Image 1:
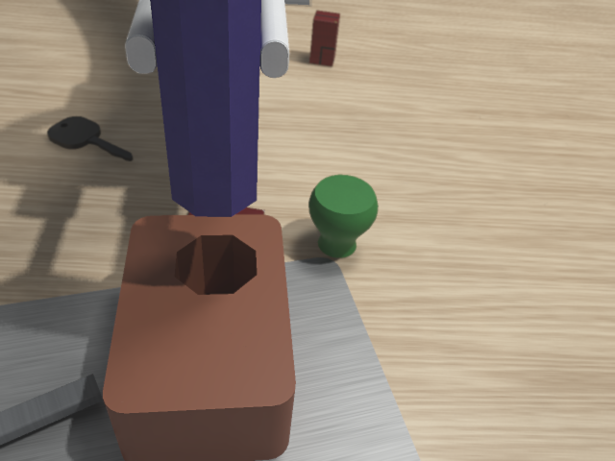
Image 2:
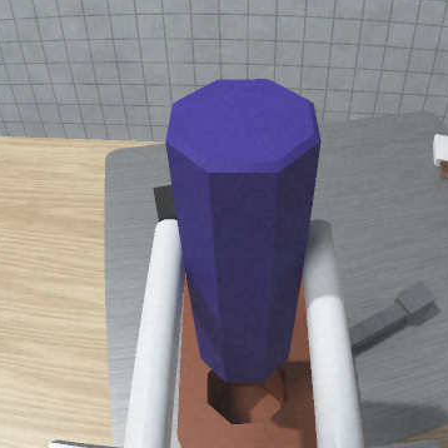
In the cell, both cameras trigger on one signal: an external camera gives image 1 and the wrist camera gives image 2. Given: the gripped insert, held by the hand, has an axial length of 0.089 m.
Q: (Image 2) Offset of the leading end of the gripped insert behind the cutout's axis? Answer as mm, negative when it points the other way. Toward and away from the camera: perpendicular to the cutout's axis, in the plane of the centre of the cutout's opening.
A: 0.2
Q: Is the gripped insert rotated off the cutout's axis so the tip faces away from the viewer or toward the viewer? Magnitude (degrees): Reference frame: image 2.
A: away, 1°
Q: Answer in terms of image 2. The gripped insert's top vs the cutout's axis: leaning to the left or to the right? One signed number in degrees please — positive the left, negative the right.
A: 0
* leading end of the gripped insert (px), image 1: [215, 191]
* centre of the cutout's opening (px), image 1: [216, 263]
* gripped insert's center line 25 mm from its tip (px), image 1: [212, 127]
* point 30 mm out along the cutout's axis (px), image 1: [213, 203]
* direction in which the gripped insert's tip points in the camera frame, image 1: [-0.08, 0.73, 0.68]
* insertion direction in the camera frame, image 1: [-0.08, 0.71, 0.70]
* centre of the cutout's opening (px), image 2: [247, 387]
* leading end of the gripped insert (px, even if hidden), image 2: [244, 345]
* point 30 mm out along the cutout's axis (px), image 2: [247, 352]
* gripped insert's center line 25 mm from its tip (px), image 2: [244, 305]
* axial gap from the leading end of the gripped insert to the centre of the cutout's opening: 35.1 mm
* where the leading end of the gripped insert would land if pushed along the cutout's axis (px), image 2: [244, 386]
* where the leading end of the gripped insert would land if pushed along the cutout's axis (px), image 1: [218, 263]
